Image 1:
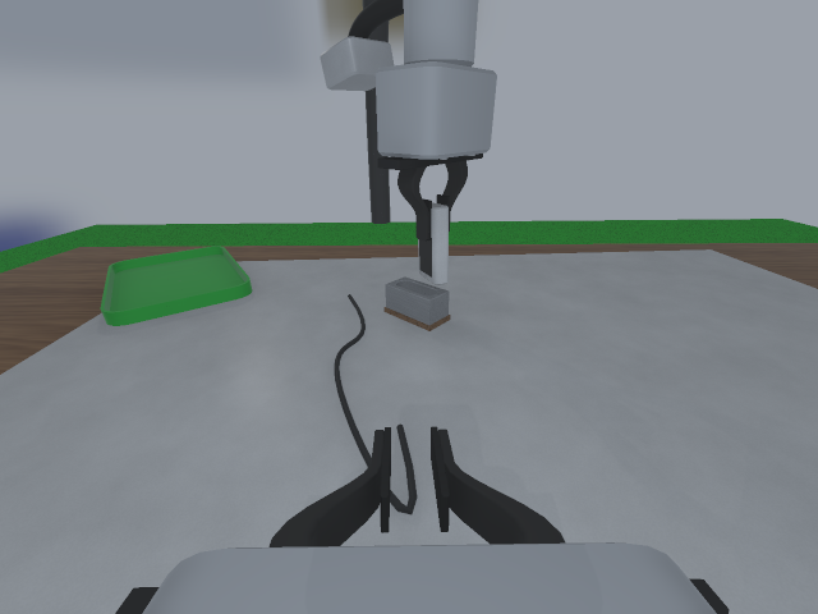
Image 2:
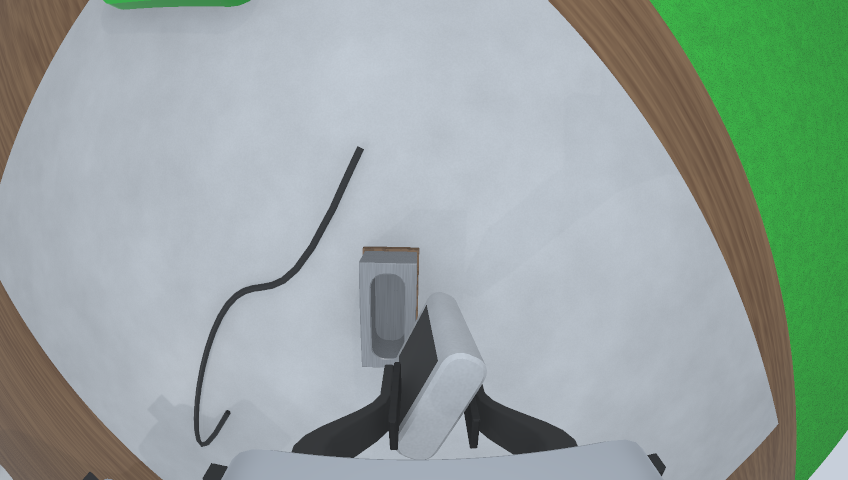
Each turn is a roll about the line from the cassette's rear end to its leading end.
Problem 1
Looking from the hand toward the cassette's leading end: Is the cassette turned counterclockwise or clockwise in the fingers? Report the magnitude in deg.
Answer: Clockwise, 27 deg
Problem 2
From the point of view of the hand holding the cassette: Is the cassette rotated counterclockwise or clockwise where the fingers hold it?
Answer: Clockwise
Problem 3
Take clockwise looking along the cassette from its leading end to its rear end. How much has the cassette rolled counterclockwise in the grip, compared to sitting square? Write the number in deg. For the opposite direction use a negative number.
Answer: +27
